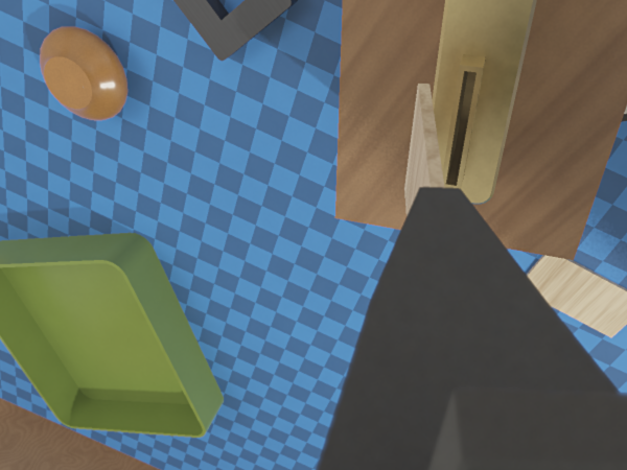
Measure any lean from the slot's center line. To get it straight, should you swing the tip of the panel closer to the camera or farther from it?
farther

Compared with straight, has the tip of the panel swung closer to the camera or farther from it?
closer

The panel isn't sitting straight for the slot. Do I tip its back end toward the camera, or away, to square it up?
Toward

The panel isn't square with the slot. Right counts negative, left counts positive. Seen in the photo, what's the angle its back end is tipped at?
-15°

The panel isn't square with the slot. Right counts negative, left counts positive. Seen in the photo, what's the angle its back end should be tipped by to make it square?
15°

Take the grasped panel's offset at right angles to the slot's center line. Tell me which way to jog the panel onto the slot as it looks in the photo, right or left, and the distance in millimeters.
Right, 10 millimeters

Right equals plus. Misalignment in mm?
-10 mm
